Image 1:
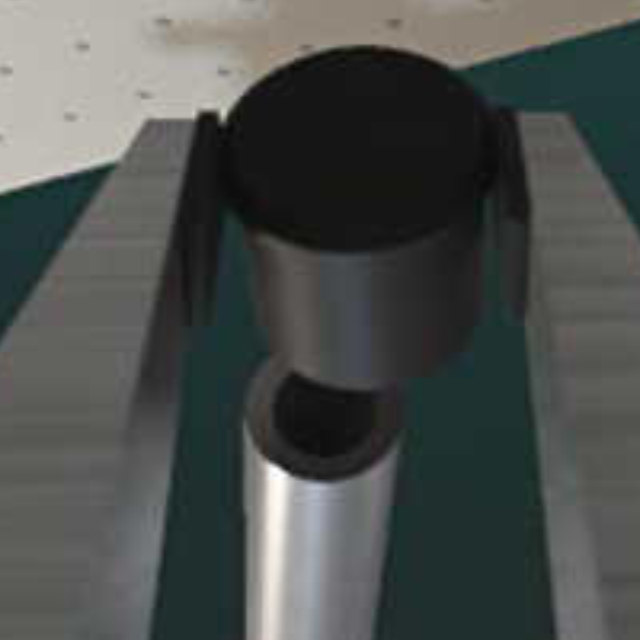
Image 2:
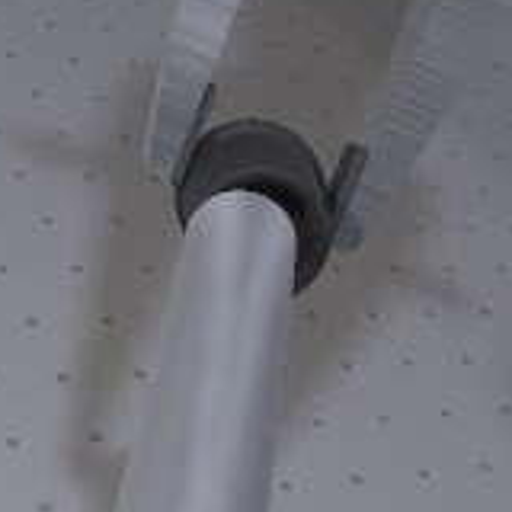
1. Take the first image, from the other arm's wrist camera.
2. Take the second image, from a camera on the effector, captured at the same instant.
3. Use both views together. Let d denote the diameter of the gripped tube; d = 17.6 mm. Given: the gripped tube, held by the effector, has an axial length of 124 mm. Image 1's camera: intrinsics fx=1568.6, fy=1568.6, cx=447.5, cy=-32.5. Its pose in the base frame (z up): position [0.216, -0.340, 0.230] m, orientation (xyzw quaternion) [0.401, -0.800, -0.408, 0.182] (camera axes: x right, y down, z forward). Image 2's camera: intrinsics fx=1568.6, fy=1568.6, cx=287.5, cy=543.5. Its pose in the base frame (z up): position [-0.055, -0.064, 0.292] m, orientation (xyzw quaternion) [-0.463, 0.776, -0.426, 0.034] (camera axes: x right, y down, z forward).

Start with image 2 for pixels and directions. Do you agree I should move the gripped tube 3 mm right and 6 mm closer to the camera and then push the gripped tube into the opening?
Not yet. That move goes the wrong way. Tilt the gripped tube's back end 8.7 degrees right, pivoting on its leading end. Move the gripped tube 3 mm right and 6 mm farther from the camera. Then slide it straight in.
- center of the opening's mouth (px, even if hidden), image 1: [371, 294]
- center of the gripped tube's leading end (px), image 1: [324, 408]
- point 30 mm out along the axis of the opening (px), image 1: [385, 455]
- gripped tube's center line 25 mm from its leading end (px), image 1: [317, 509]
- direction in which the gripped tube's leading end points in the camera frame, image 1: [0.09, -0.69, -0.71]
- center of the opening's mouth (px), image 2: [260, 238]
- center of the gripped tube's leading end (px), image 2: [240, 244]
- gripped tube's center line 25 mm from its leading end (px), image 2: [228, 312]
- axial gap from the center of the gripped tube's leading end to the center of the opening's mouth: 16 mm
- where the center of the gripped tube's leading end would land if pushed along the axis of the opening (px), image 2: [233, 210]
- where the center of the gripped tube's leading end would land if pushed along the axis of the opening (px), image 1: [313, 317]
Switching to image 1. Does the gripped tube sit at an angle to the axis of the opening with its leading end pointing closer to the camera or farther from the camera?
closer
